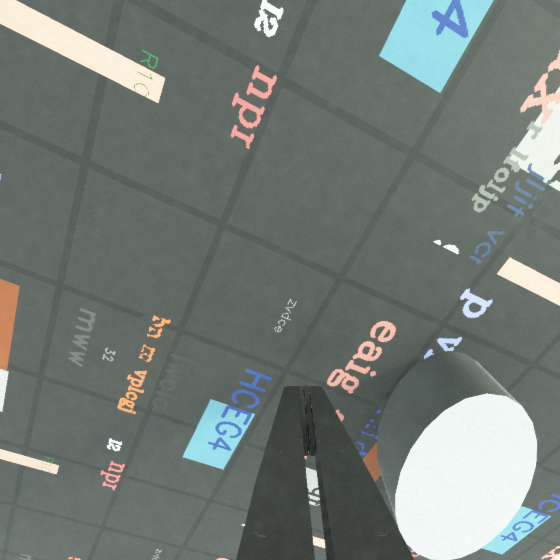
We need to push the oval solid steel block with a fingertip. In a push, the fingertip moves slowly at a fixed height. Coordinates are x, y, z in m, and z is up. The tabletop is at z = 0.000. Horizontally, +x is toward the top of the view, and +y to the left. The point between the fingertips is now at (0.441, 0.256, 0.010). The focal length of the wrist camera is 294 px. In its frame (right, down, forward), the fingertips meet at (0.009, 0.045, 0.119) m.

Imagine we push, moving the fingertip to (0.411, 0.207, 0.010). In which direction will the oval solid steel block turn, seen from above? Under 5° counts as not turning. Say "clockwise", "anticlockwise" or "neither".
neither
